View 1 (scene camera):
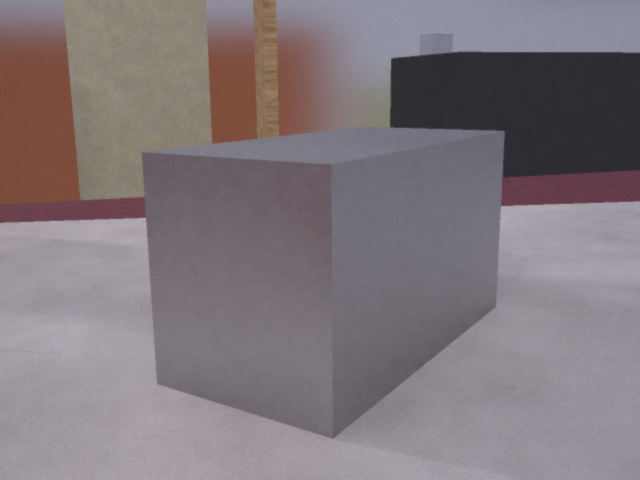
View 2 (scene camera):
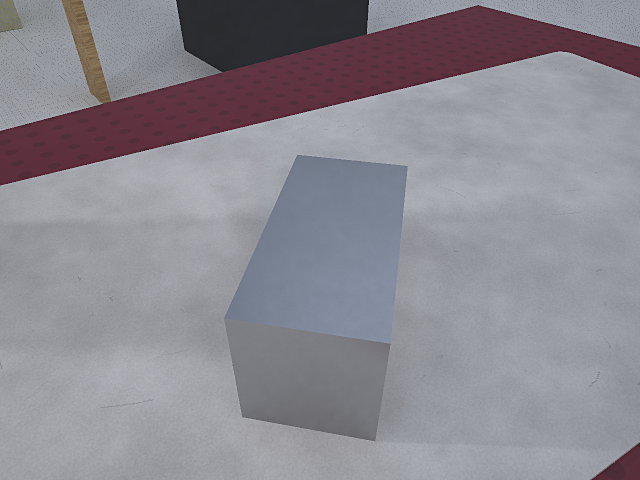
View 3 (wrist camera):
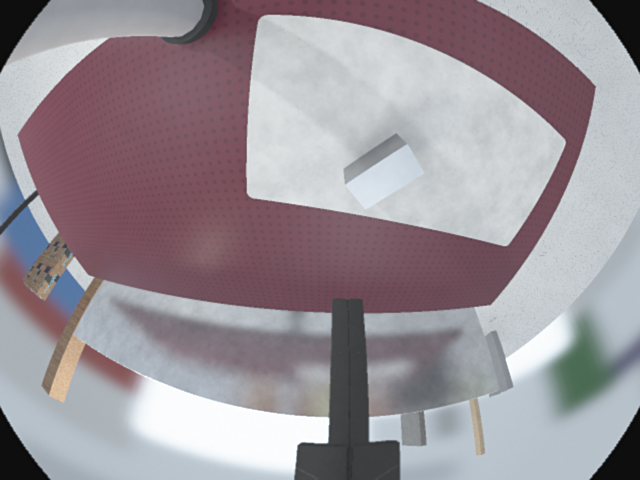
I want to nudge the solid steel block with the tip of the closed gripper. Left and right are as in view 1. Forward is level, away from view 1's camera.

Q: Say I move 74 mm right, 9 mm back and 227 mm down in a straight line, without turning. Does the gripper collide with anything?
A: Yes
